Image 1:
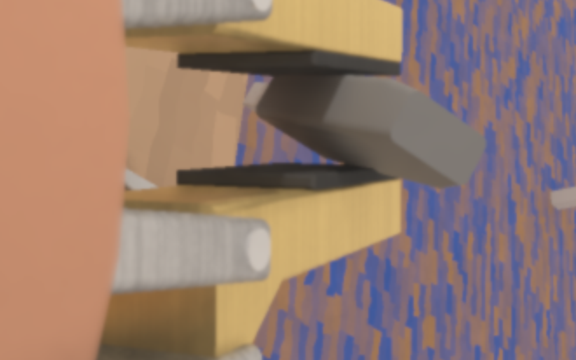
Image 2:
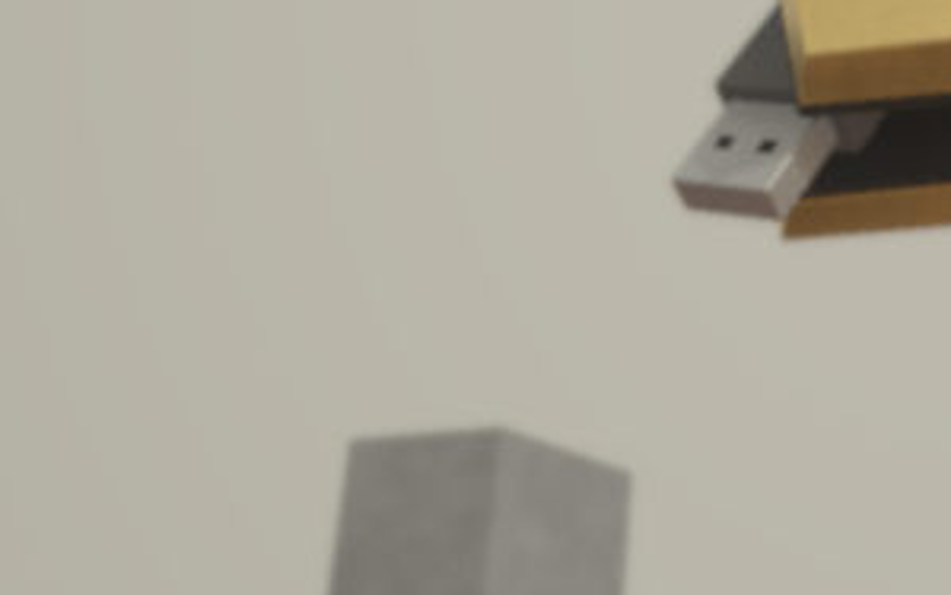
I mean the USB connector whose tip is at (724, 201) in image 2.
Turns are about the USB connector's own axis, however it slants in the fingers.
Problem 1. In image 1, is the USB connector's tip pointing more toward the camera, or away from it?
Away

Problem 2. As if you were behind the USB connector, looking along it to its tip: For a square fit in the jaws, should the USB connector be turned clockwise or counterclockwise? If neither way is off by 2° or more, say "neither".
Counterclockwise

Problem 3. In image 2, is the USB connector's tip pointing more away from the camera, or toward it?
Toward

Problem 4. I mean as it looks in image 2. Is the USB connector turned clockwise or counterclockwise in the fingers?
Counterclockwise

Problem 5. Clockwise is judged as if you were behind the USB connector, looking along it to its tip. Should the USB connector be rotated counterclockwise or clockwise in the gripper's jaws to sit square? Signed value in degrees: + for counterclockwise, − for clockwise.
+30

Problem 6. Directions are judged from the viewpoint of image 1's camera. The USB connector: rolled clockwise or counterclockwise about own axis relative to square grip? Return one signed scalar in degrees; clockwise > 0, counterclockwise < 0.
+30
